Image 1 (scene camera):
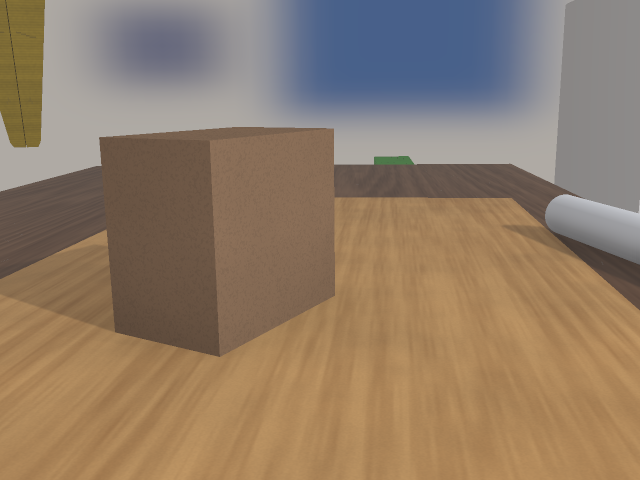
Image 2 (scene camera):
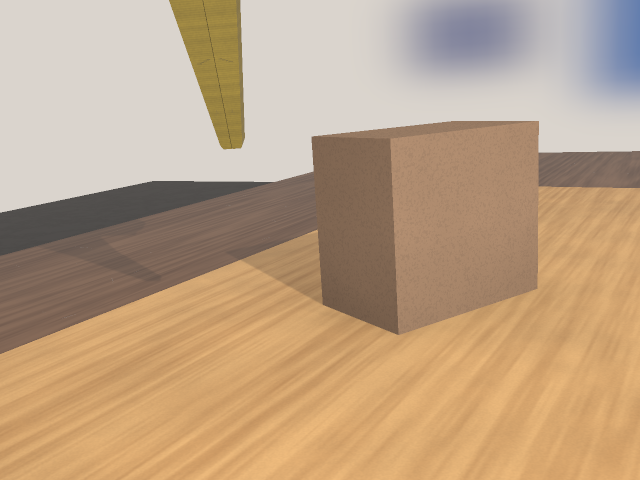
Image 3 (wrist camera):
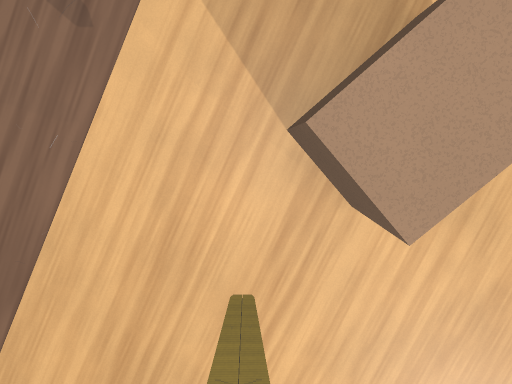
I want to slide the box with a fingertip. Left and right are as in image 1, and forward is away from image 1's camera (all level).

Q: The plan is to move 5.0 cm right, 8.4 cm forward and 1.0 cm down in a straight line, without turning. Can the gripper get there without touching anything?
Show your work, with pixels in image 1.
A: Path of the gripper's tip: (26, 144) to (243, 152)
Height above the table: 7.7 cm to 6.7 cm
After 4.8 cm, a finger hits the box at (162, 140).
Answer: No.
